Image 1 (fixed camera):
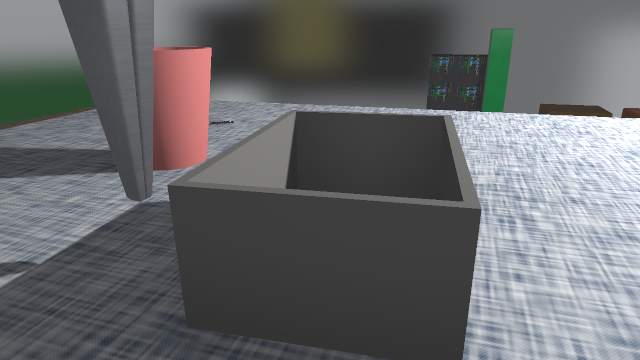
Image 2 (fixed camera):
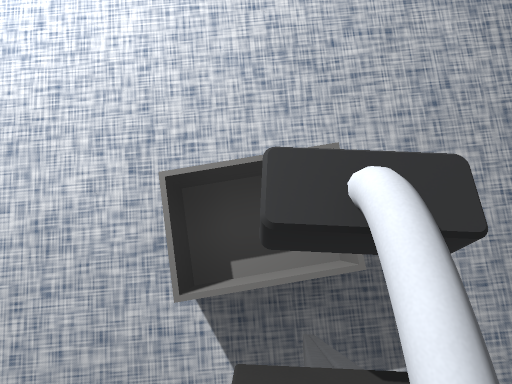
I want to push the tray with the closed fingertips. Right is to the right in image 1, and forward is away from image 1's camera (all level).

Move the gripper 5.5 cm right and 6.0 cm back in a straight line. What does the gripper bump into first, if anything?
The tray
